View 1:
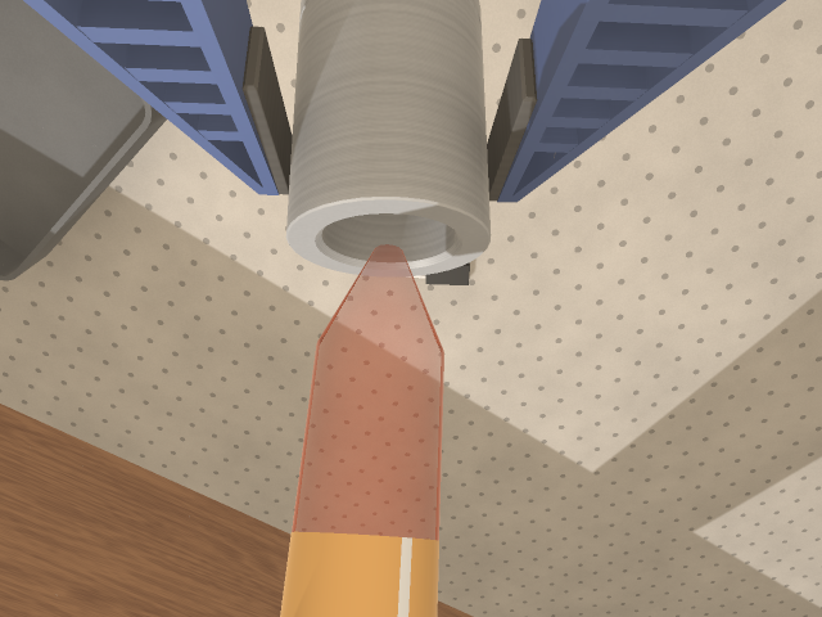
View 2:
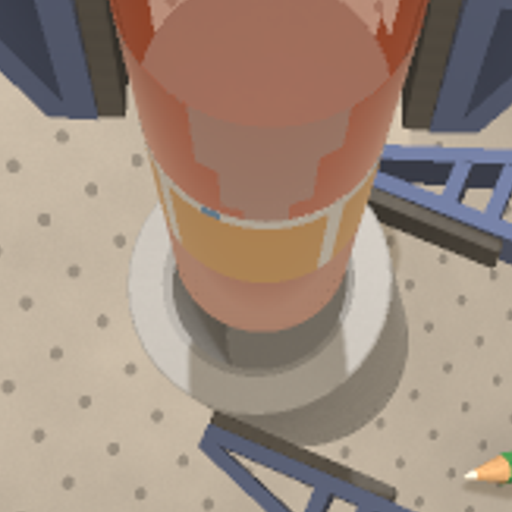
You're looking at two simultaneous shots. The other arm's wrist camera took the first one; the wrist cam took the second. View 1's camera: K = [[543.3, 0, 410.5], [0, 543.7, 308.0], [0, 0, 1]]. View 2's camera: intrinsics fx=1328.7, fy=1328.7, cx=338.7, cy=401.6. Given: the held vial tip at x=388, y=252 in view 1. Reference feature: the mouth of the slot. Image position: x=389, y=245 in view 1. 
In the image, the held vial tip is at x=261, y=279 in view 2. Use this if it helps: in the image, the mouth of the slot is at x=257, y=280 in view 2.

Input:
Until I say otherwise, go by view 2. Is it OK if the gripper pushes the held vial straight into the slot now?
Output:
No. Tilt the held vial's back end 9° left, pivoting on its tip. Then slide it straight in.
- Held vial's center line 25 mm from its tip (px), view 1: x=378, y=373
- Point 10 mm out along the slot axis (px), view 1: x=388, y=293
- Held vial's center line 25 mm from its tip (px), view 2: x=262, y=238
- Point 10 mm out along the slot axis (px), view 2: x=246, y=265
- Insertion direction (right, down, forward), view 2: [0.10, 0.12, 0.99]
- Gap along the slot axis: 1.8 mm
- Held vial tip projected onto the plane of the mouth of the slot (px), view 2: x=262, y=282
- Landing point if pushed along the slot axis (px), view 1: x=388, y=243
